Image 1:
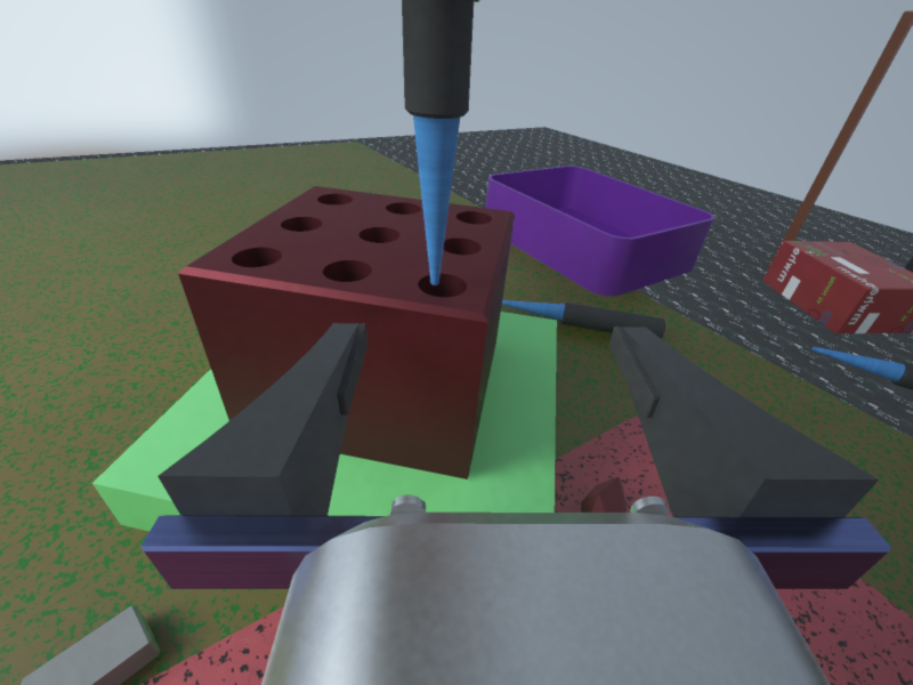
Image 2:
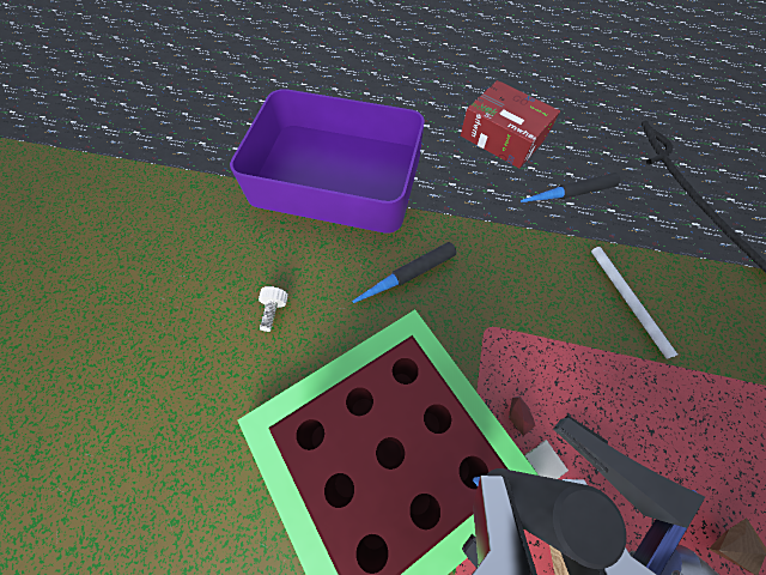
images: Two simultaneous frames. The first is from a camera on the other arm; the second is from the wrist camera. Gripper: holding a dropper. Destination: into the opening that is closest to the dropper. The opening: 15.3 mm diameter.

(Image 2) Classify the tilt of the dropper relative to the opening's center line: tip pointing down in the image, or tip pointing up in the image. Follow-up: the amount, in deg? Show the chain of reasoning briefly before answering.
Tip at (475, 480)
50 mm back along its center line: (505, 491)
If it were straight, that would be at (507, 489)
The difference has a component of 2.4 px down in the image
At about 3.1 px/mm, that's 2.4 / 3.1 = 0.8 mm
Its rear end leans asin(0.8 / 50) = 1° that way, so its tip points up in the image
So: 1° up
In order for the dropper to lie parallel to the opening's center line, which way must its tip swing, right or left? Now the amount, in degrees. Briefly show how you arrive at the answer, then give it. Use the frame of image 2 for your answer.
Tip at (475, 480)
50 mm back along its center line: (505, 491)
If it were straight, that would be at (507, 489)
The difference has a component of 2.7 px left
At about 2.66 px/mm, that's 2.7 / 2.66 = 1.0 mm
Its rear end leans asin(1.0 / 50) = 1° that way, so its tip points right
So: 1° left
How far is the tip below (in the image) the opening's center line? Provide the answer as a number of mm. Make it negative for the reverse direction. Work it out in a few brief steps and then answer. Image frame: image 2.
Tip at (475, 480), opening at (473, 472)
Gap along the axis ≈ 1.8 mm
Pushed straight in, it lands at (474, 479)
Its miss has a component of 7.5 px down in the image
Scale that way ≈ 2.23 px/mm
Offset = 7.5 / 2.23 = 3.4 mm
So: 3.4
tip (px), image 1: (435, 283)
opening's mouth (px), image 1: (442, 284)
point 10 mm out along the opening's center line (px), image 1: (444, 255)
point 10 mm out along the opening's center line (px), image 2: (478, 473)
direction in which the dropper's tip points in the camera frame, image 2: [0.02, 0.41, 0.91]
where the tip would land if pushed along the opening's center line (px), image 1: (434, 288)
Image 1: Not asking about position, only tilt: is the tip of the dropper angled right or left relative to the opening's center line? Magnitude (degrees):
1° right
